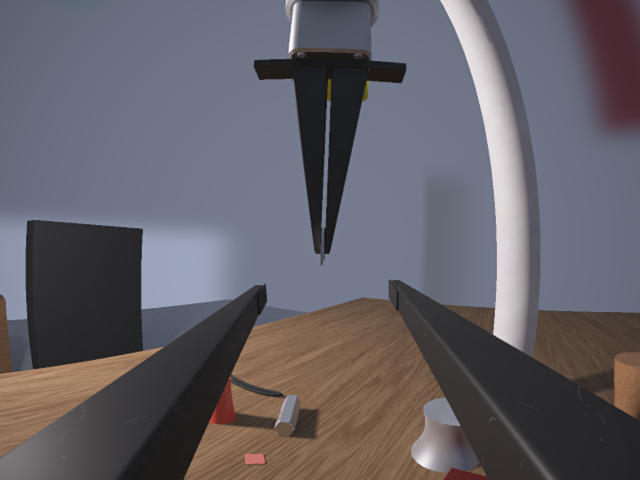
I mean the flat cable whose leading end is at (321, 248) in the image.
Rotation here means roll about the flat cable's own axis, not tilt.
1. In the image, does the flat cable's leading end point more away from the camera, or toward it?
toward
